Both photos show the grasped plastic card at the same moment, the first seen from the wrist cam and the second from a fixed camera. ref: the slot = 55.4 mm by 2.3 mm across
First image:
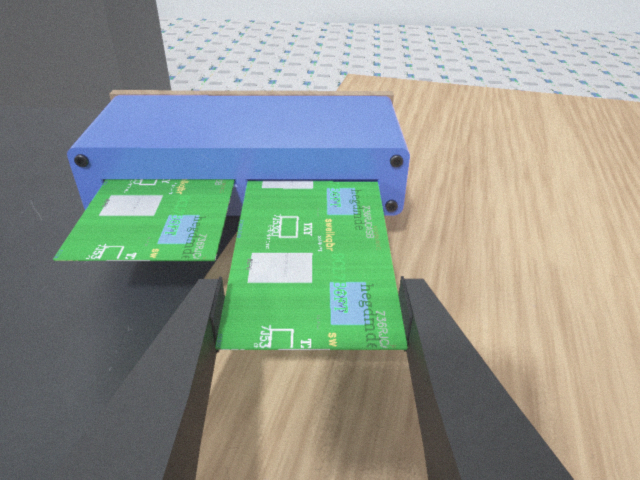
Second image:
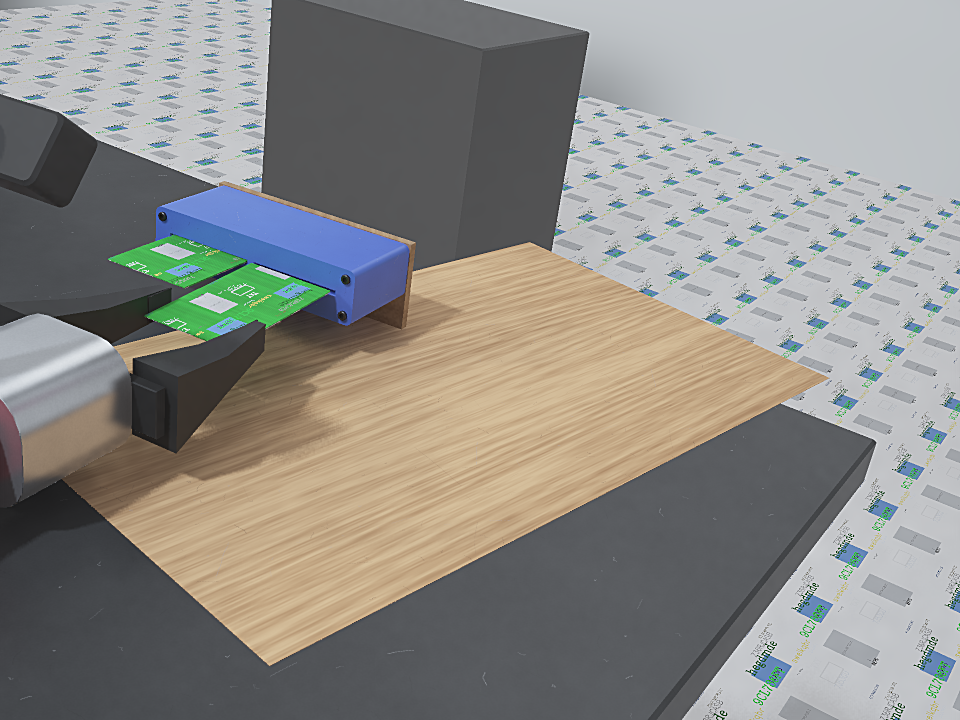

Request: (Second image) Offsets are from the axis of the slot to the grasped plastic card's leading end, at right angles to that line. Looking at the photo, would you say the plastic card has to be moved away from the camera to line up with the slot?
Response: Yes

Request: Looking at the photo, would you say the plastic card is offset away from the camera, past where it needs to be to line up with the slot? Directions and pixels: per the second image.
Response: No

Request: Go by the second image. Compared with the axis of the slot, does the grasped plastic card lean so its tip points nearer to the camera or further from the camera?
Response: nearer

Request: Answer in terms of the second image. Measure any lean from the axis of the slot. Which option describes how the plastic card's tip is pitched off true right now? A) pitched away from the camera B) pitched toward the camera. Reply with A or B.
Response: B

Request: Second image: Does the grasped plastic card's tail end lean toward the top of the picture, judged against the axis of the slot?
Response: no
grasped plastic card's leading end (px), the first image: (312, 182)
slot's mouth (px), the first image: (313, 182)
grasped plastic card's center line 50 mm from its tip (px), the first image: (312, 263)
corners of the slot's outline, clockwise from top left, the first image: (247, 180), (378, 180), (378, 184), (247, 185)
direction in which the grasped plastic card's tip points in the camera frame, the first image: [-0.01, -0.64, 0.77]
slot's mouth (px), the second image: (293, 278)
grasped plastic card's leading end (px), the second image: (290, 277)
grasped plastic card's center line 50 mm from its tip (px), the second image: (232, 307)
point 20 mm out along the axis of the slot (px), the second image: (271, 289)
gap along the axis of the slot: 2.9 mm
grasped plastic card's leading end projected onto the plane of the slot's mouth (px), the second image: (293, 275)
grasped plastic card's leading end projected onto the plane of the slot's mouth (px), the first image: (312, 178)
